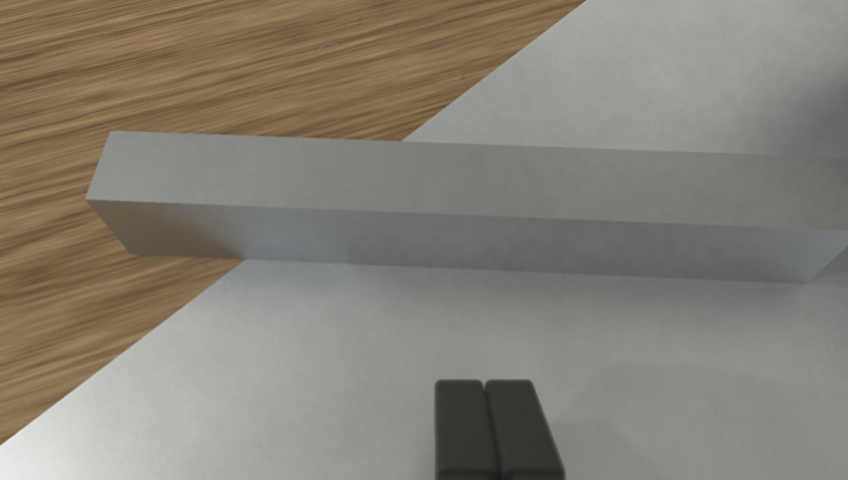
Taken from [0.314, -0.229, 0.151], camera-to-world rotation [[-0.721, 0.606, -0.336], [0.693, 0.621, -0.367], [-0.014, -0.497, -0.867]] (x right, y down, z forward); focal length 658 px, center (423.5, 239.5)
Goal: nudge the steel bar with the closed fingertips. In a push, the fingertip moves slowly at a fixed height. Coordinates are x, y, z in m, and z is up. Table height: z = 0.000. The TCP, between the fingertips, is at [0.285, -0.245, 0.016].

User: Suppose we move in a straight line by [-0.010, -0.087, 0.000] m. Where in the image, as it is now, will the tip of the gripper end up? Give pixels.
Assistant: [265, 160]

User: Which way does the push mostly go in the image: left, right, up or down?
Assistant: up

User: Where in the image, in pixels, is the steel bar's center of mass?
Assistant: [464, 208]

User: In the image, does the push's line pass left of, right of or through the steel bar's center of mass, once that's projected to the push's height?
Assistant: Left of it

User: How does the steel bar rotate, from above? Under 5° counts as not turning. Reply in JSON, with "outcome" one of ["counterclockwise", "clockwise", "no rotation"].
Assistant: {"outcome": "clockwise"}
